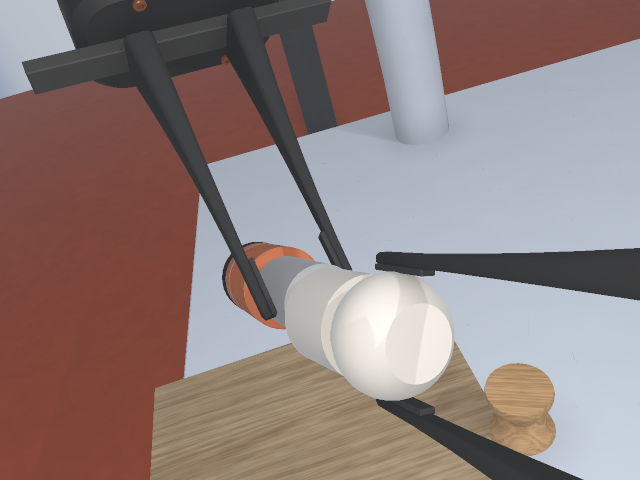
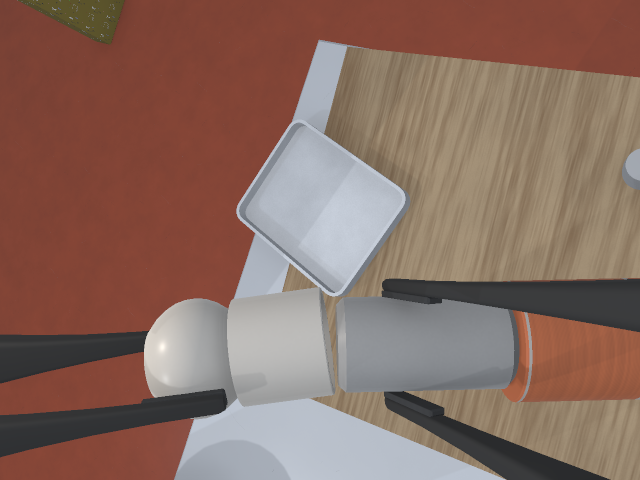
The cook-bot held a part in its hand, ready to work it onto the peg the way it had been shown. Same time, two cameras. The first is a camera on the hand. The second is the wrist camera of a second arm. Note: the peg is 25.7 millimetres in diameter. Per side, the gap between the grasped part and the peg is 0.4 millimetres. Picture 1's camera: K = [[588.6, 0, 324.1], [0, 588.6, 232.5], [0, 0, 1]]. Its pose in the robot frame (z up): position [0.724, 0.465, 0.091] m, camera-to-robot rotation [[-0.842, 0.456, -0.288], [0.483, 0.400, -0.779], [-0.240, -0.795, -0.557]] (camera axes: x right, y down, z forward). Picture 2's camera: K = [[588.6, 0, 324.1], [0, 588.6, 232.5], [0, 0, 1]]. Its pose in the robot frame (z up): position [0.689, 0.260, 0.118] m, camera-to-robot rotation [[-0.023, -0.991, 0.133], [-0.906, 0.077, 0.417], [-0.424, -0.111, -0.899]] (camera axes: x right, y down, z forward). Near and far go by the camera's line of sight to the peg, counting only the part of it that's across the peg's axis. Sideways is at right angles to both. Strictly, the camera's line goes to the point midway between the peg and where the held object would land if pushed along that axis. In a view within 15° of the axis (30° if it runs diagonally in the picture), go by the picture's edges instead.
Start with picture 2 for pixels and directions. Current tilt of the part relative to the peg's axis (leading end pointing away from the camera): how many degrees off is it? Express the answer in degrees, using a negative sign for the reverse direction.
-4

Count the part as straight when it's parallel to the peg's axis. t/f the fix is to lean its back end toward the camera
true

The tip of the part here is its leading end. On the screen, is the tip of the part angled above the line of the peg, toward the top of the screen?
Yes

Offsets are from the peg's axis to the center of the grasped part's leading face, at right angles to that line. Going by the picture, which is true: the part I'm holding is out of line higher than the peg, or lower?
higher

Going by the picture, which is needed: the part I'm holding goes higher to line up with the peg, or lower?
lower

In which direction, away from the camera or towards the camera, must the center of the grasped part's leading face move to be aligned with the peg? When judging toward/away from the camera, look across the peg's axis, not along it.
towards

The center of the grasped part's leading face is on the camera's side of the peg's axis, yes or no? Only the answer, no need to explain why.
no
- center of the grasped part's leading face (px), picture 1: (328, 314)
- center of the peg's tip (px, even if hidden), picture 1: (324, 304)
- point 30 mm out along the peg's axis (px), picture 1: (361, 318)
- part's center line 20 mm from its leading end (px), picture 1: (359, 324)
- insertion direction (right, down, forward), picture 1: [-0.33, -0.02, 0.94]
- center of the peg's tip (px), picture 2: (337, 344)
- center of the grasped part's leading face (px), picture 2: (327, 339)
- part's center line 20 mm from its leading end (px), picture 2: (257, 349)
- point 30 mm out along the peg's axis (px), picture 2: (227, 347)
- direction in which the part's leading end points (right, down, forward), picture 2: [0.99, -0.14, -0.04]
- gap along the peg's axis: 0.2 cm
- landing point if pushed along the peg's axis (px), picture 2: (336, 339)
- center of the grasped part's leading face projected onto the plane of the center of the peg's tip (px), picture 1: (325, 313)
